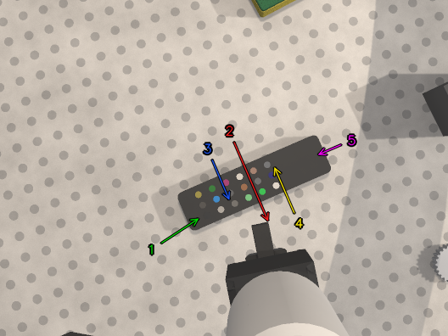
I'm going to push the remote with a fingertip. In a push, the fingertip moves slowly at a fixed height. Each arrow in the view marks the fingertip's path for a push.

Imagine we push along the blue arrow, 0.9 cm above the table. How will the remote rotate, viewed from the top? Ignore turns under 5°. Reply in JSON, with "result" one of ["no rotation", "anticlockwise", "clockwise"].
{"result": "anticlockwise"}

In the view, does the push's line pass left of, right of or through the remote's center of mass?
Left of it

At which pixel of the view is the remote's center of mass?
(254, 182)

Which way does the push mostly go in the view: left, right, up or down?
down
